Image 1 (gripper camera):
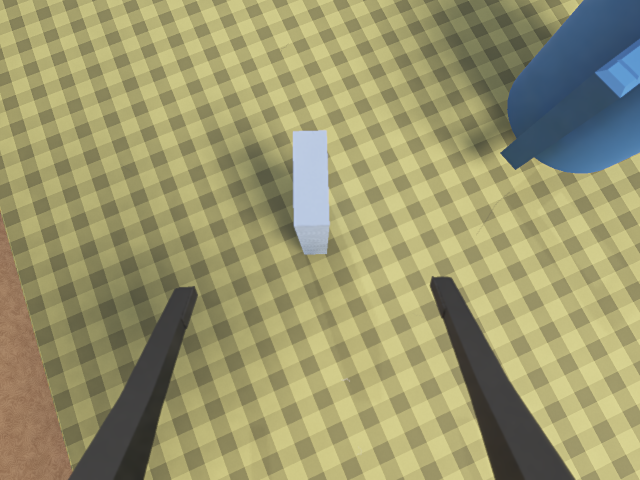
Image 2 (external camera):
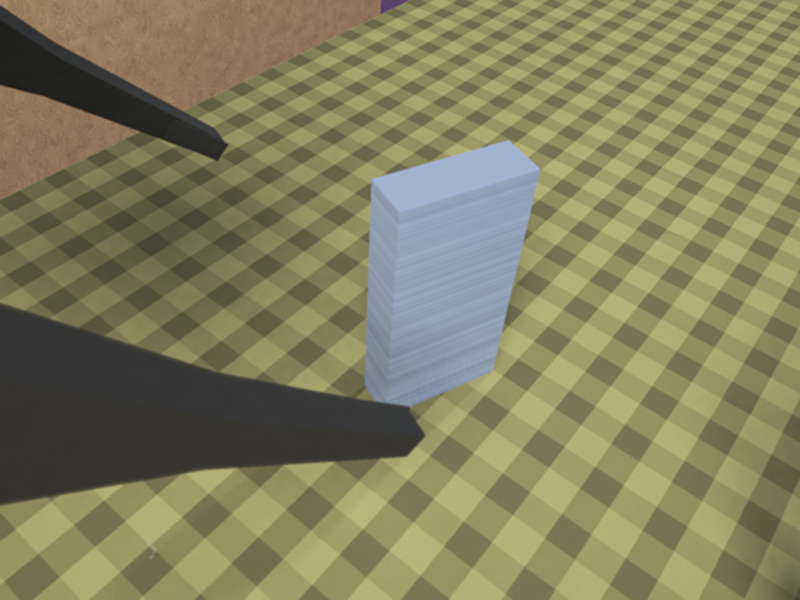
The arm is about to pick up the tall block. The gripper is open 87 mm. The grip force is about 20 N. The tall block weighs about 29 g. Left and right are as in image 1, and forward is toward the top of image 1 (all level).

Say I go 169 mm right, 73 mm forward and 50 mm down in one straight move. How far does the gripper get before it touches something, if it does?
About 55 mm
